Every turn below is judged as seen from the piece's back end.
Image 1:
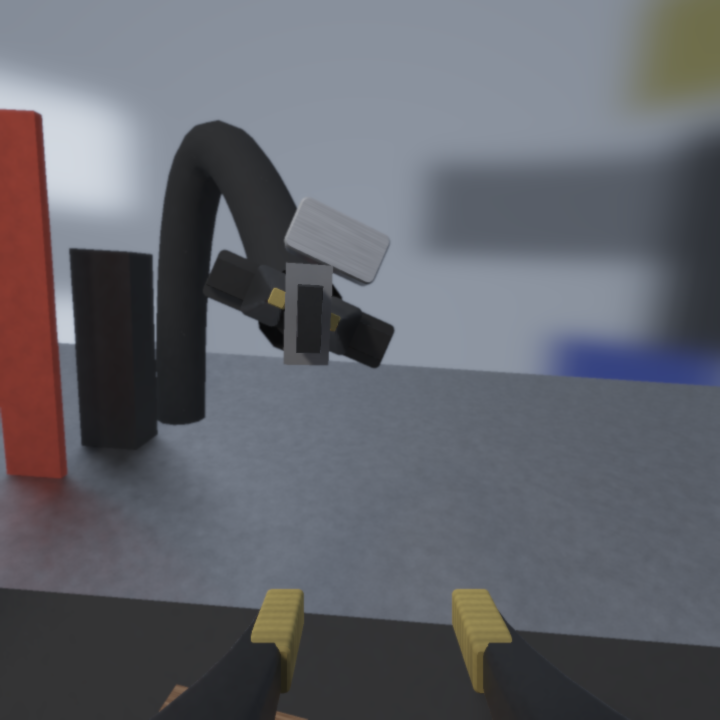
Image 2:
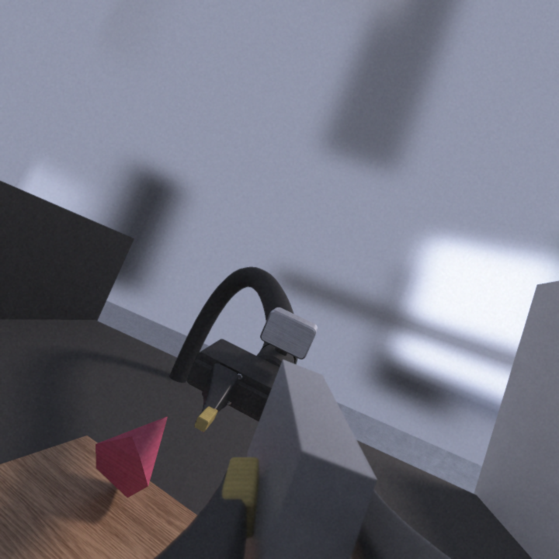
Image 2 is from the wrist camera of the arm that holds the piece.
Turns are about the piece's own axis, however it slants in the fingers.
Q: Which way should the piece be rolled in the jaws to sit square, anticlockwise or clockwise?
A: anticlockwise
